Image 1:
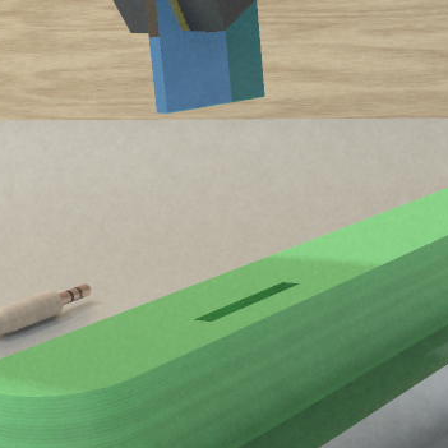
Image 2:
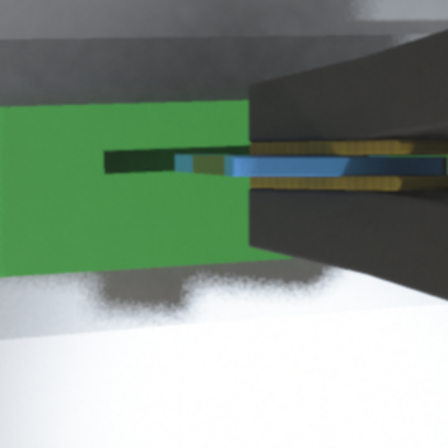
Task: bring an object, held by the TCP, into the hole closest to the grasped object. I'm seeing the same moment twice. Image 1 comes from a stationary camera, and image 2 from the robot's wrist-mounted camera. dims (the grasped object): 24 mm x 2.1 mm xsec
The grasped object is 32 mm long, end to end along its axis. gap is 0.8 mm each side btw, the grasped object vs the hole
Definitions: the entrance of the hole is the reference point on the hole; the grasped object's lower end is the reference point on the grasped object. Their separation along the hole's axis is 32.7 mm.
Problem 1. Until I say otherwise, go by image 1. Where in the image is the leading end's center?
[213, 105]
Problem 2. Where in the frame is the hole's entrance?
[249, 300]
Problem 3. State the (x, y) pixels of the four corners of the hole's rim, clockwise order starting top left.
[193, 319], [282, 282], [300, 283], [211, 321]
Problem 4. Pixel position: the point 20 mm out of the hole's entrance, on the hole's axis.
[239, 181]
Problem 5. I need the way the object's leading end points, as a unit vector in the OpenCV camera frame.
[0.06, 0.97, 0.25]
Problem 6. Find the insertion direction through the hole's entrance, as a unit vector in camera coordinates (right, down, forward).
[0.05, 0.96, 0.26]
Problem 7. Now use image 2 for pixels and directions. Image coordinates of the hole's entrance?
[186, 159]
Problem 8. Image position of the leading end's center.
[266, 163]
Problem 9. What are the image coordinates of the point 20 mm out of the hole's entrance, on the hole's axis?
[215, 158]
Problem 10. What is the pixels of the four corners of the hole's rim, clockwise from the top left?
[103, 150], [266, 144], [267, 167], [104, 174]
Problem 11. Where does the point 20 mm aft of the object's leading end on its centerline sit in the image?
[310, 164]
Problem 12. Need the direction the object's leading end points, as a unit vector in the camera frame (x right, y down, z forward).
[-0.29, -0.01, 0.96]
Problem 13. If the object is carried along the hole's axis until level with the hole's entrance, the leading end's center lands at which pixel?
[211, 163]
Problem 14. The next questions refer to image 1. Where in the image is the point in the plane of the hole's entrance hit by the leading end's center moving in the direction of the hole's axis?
[231, 306]
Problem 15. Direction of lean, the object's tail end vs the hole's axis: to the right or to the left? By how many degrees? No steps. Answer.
0°
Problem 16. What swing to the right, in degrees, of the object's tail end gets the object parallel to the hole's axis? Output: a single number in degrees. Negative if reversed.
0
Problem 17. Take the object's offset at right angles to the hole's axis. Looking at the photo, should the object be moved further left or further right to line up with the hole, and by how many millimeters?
Further right, 3.0 mm
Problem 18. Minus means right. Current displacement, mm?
3.0 mm
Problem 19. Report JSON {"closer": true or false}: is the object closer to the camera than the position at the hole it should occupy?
{"closer": true}
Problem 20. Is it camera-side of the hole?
Yes.
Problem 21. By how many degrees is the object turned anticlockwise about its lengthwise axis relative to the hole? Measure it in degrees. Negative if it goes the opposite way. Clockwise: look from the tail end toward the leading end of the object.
-2
